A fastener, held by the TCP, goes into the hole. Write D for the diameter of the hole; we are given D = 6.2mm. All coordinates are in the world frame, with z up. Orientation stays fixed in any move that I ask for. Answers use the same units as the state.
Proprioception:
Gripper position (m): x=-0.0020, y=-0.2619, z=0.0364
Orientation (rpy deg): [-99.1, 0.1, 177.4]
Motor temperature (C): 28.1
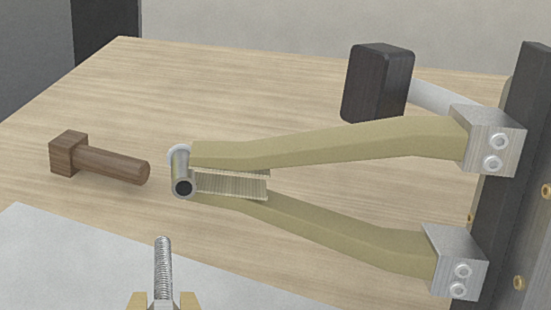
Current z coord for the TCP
0.0364
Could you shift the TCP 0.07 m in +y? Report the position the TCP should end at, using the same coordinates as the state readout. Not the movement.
x=-0.0020, y=-0.1919, z=0.0364
